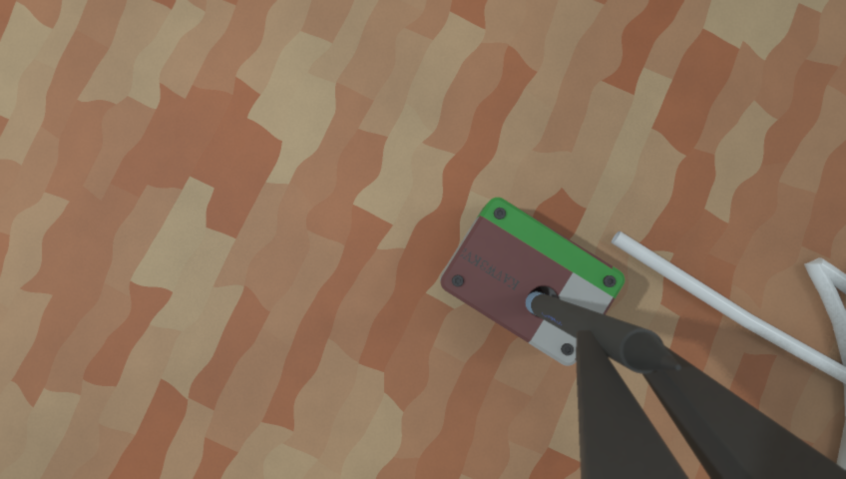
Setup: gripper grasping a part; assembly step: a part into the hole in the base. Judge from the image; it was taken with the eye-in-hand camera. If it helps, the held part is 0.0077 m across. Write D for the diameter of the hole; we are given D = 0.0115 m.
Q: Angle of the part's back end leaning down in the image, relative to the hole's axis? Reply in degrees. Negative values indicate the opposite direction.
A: 0
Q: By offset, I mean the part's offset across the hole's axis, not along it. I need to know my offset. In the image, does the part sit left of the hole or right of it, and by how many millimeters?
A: Left of it, 3.1 mm
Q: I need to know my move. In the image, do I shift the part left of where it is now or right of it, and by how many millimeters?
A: Right of it, 3.1 mm
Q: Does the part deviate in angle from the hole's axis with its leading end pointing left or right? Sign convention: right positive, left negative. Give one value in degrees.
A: 0
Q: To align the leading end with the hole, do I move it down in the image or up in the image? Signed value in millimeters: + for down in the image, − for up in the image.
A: -0.1
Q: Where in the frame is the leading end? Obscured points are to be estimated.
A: (535, 302)
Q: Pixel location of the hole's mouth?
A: (543, 302)
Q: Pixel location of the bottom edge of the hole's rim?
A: (543, 318)
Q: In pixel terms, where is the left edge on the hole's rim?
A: (527, 302)
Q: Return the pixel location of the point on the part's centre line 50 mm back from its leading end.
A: (571, 318)
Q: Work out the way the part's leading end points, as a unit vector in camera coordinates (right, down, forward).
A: [0.02, 0.03, 1.00]
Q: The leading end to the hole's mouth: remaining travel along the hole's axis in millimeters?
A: Can't tell exactly from nearly end-on: roughly 0 to 13 mm. A side view would settle it.
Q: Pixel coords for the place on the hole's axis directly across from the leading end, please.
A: (544, 302)
